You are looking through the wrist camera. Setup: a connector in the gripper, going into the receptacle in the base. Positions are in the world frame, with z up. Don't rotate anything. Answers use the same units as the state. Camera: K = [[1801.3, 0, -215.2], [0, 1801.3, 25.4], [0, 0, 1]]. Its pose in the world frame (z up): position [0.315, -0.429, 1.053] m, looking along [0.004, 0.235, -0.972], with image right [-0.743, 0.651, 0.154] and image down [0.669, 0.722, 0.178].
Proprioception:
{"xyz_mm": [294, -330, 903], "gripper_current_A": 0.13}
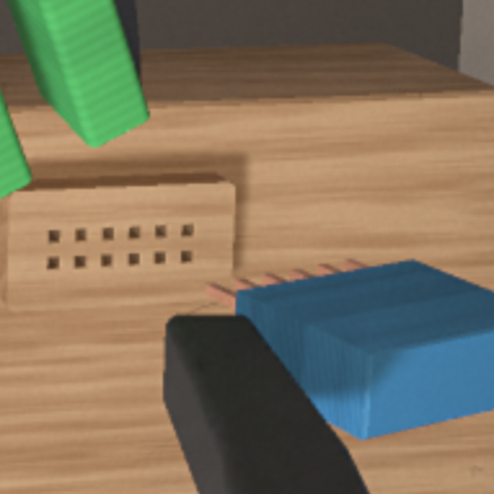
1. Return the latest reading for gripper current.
0.13 A
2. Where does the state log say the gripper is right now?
[294, -330, 903]
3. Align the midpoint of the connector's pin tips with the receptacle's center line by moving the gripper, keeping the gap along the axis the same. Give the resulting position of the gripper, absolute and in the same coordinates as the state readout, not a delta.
[300, -323, 903]
